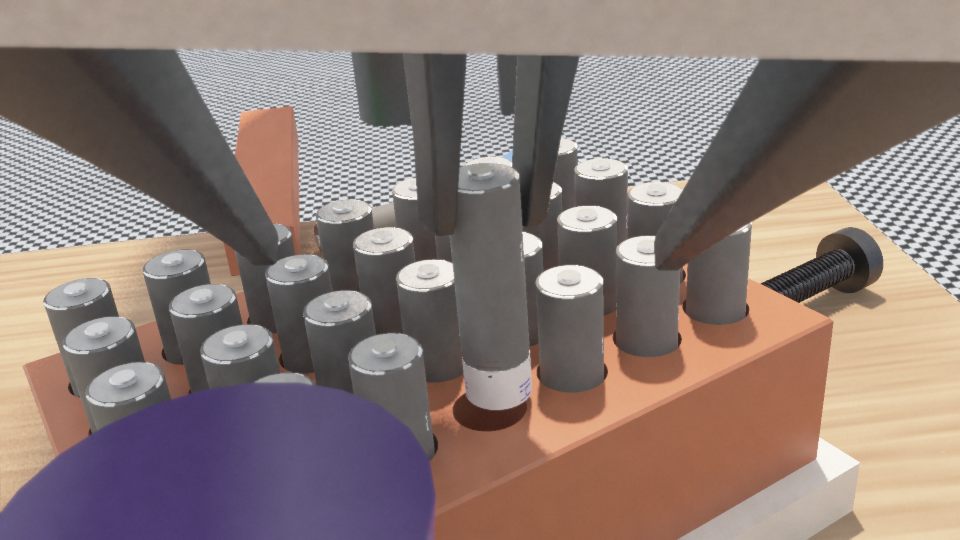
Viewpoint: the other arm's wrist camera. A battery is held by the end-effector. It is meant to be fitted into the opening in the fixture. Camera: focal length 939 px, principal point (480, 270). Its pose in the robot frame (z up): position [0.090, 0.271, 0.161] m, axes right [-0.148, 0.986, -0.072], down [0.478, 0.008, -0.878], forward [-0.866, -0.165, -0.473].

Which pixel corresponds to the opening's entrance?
(489, 407)
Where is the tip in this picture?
(498, 390)
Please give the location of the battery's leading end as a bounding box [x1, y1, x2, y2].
[465, 371, 532, 411]
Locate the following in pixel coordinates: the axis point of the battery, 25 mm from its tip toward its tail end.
(490, 290)
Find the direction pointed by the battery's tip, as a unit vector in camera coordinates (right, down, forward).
[0.08, 0.87, 0.48]
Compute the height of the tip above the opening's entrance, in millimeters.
2.6
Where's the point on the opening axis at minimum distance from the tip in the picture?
(488, 398)
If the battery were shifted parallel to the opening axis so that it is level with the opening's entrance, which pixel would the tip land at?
(499, 400)
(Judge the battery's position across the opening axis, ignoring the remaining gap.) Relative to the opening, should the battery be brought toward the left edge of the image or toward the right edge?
It should be brought toward the left edge.
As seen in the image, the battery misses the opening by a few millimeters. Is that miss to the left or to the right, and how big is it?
To the right, 2.3 mm
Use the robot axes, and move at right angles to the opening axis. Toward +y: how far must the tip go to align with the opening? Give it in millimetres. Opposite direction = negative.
-1.8
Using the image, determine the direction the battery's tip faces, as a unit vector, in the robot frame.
[-0.01, 0.00, -1.00]
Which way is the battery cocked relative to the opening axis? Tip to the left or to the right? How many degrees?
0°
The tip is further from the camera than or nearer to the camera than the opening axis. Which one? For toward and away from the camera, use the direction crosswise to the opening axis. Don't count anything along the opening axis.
further
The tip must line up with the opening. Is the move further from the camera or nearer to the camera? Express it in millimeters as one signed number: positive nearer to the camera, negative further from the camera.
2.3
